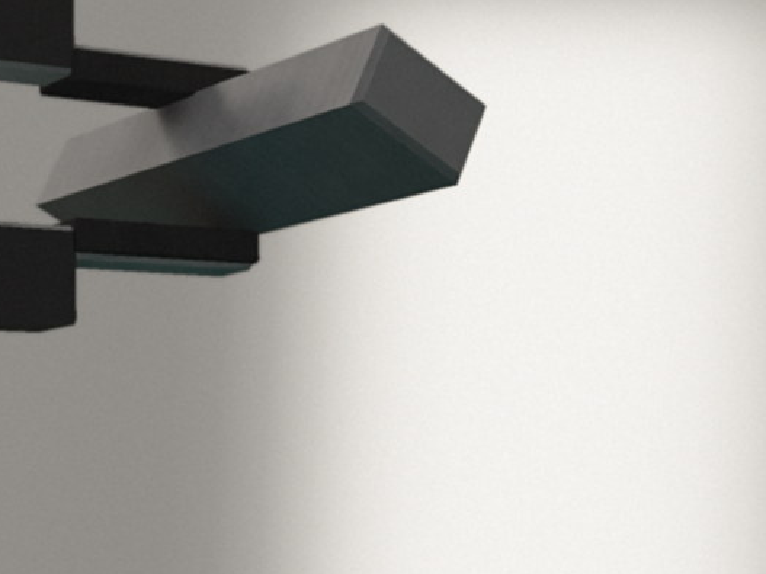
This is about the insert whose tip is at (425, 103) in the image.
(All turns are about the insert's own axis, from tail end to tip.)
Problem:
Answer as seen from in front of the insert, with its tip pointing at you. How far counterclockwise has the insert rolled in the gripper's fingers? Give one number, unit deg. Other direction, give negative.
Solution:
-27
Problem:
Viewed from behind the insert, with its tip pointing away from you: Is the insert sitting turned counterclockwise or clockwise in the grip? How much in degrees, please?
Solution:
Counterclockwise, 27°
